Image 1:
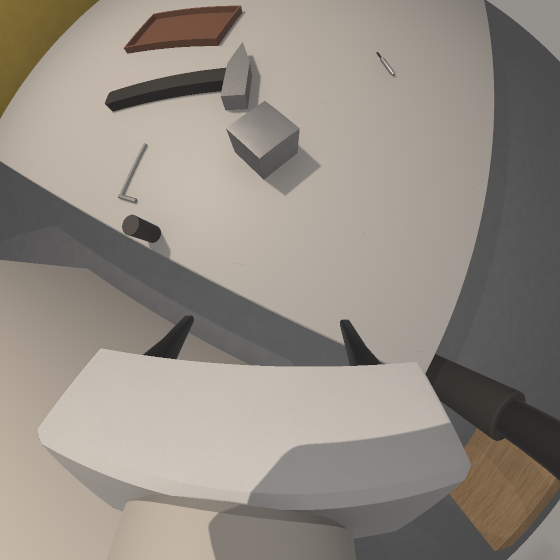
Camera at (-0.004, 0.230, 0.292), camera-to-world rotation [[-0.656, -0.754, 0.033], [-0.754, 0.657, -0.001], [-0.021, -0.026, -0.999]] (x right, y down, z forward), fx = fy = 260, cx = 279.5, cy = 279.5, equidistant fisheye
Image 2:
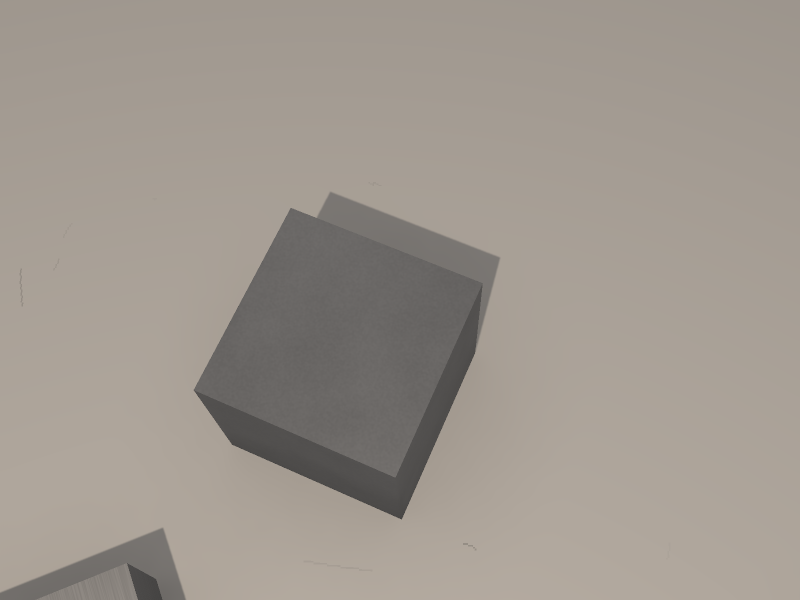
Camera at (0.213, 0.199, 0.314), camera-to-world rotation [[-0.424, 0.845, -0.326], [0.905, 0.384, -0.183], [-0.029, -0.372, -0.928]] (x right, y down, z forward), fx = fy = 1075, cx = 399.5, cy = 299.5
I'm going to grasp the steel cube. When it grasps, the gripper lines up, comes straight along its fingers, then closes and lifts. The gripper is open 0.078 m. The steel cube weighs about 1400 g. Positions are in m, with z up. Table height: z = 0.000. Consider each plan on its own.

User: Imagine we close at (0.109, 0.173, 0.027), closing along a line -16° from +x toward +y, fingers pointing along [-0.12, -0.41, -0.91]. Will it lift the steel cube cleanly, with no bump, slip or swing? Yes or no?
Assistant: No

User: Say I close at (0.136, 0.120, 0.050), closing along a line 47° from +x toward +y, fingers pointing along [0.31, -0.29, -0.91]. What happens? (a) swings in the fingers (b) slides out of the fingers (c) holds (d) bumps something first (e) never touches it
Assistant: d
